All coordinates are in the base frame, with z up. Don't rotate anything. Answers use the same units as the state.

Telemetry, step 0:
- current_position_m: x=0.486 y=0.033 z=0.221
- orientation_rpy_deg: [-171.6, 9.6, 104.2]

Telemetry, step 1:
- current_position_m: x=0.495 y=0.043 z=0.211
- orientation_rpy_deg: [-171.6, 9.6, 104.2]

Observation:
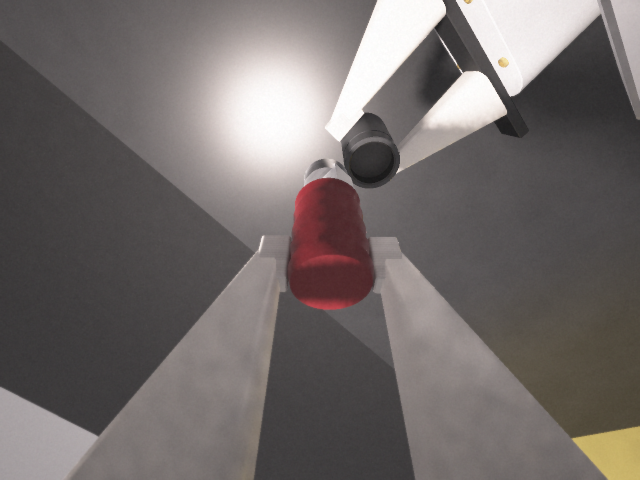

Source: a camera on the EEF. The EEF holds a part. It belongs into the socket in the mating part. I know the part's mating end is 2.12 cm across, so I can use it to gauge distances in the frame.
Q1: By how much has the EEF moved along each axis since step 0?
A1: x=0.009 y=0.010 z=-0.010
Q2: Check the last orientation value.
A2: [-171.6, 9.6, 104.2]
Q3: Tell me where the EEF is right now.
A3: x=0.495 y=0.043 z=0.211
